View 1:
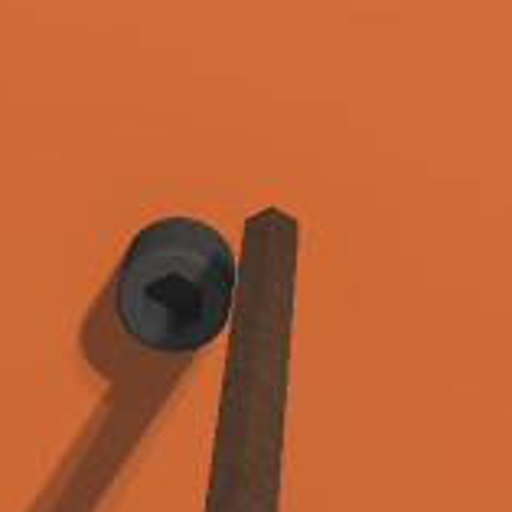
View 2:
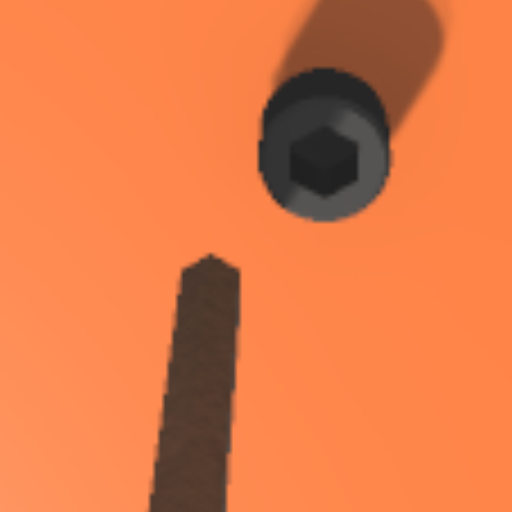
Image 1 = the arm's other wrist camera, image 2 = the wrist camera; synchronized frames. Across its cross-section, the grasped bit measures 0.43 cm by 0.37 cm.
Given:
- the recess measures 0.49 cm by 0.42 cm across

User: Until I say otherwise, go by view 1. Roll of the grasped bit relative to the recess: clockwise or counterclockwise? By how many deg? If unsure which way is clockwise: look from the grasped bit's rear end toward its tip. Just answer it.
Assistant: 0 deg

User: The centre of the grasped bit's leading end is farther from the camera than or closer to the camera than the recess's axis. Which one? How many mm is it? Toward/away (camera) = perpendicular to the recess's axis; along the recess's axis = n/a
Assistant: 7.9 mm closer

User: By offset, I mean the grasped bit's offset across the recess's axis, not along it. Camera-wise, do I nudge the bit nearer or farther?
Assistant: farther

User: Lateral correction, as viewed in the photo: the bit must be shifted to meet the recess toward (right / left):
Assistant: Left

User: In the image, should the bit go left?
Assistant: Yes
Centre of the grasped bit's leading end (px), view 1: (271, 232)
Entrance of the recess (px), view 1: (172, 303)
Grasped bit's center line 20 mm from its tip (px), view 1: (257, 362)
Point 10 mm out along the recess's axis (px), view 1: (160, 366)
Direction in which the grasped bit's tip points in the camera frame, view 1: [0.02, -0.37, 0.93]
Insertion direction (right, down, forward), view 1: [0.02, -0.37, 0.93]
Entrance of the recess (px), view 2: (324, 162)
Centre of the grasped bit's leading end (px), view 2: (211, 283)
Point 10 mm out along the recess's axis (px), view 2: (325, 222)
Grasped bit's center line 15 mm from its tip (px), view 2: (200, 390)
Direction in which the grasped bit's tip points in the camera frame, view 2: [0.02, -0.37, 0.93]
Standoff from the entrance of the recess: 2.9 mm
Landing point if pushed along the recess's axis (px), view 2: (213, 265)
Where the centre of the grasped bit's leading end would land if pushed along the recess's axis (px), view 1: (273, 216)
